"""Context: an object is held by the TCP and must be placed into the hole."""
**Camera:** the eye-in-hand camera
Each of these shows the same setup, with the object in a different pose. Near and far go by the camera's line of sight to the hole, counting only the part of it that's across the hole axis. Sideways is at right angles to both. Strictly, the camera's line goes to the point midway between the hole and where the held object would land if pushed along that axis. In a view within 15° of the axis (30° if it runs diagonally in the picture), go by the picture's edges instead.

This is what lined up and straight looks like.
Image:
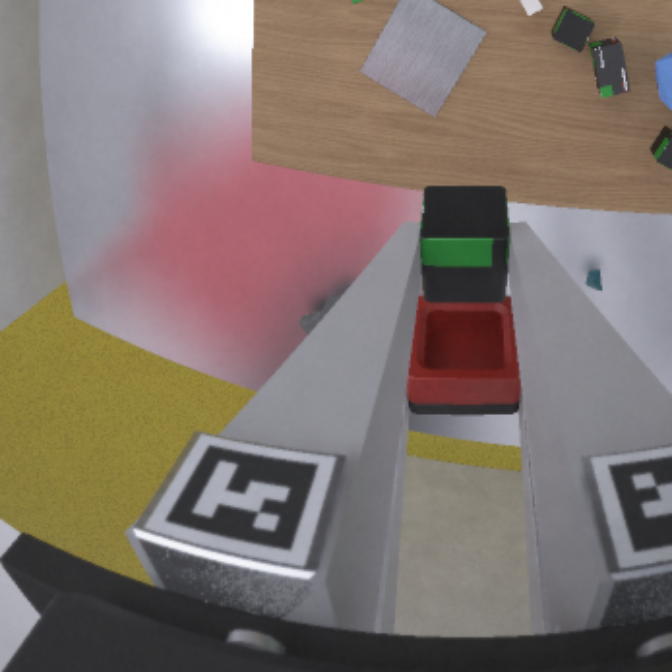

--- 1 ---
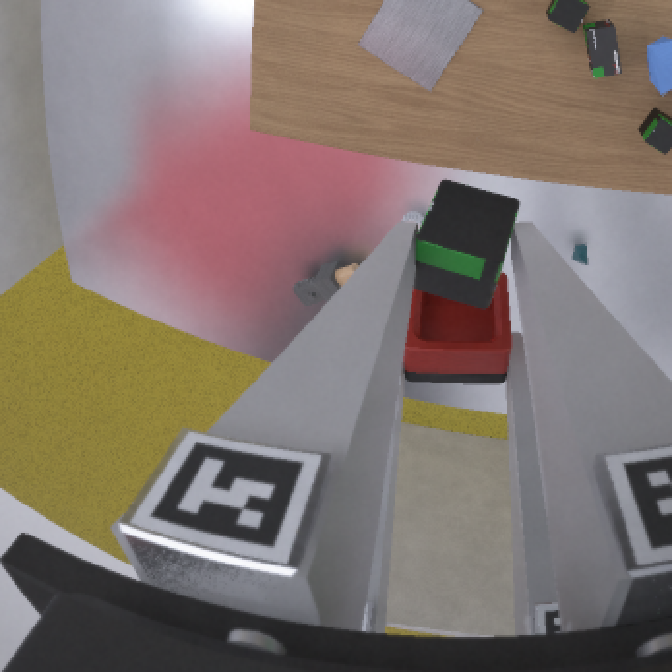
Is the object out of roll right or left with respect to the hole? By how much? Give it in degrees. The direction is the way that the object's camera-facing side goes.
15° left
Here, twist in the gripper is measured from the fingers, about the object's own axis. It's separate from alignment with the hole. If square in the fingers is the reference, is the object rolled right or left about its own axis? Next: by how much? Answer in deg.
15° left
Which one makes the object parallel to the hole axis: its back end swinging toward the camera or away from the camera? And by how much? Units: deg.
9° away
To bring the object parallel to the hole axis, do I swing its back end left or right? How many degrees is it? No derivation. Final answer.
5° left
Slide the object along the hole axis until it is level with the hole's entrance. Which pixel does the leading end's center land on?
(457, 331)
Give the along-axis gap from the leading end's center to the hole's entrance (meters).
0.0318

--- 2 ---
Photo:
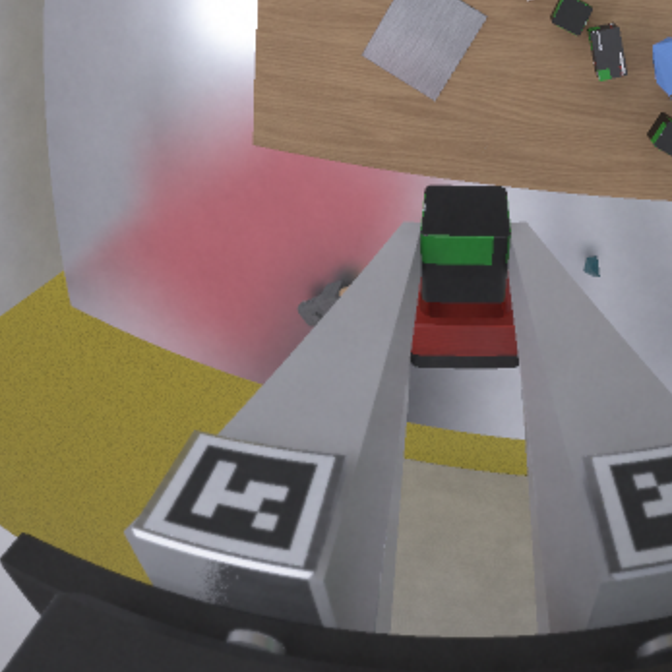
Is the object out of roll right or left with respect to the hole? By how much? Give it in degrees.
0°
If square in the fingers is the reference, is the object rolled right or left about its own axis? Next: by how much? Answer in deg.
0°
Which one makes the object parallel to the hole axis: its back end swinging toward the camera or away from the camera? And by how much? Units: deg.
1° toward
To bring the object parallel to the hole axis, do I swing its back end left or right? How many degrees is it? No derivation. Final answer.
1° left
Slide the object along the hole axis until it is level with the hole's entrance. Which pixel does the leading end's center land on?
(462, 313)
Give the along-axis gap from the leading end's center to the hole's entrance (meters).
0.0167

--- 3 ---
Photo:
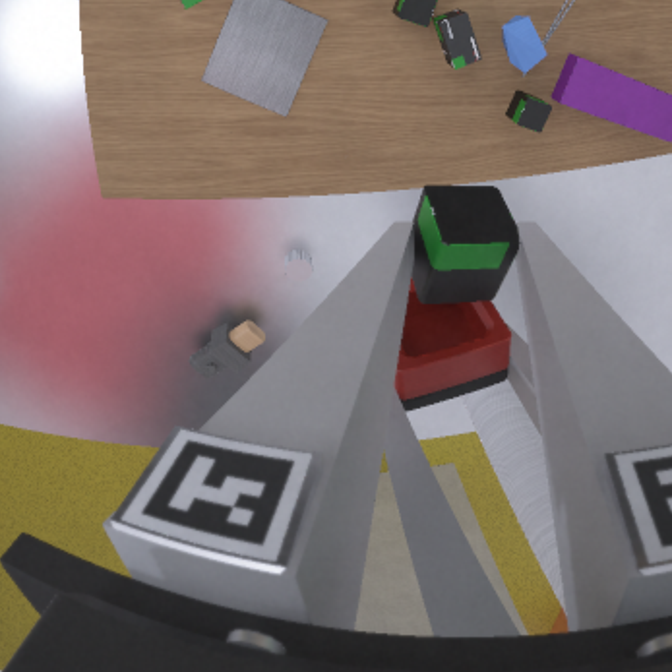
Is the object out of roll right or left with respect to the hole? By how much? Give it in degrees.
6° left
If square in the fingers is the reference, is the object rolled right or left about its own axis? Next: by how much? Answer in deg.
16° right
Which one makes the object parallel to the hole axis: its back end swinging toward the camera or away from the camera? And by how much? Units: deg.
3° away
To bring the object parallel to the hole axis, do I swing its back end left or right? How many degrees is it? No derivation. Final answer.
15° left
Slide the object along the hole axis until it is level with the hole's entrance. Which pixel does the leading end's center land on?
(449, 303)
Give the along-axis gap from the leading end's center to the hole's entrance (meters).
0.0135

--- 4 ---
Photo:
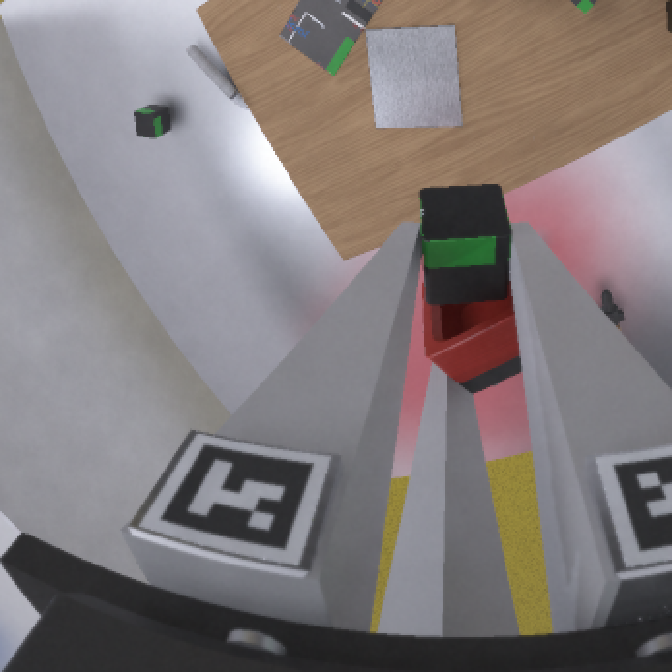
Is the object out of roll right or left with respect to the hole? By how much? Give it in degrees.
1° left
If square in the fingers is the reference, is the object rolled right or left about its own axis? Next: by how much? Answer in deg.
6° right
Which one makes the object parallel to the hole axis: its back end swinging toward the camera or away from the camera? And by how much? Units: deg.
20° away
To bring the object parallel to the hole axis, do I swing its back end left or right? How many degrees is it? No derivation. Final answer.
28° left
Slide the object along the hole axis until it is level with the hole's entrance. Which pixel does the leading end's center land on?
(477, 288)
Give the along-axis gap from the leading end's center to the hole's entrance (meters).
0.0069

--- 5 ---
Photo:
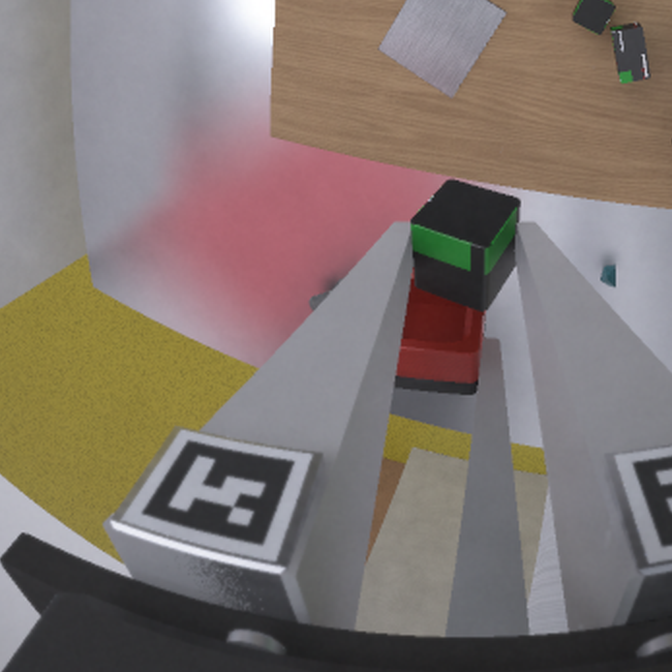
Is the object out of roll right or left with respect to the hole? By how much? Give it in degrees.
21° left
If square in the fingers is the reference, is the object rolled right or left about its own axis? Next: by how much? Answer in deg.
27° left
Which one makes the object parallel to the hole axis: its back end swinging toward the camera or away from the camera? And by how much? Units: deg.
0°
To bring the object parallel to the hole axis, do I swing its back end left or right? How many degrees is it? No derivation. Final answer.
0°
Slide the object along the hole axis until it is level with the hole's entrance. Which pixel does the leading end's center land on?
(466, 303)
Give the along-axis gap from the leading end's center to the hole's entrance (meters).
0.0124
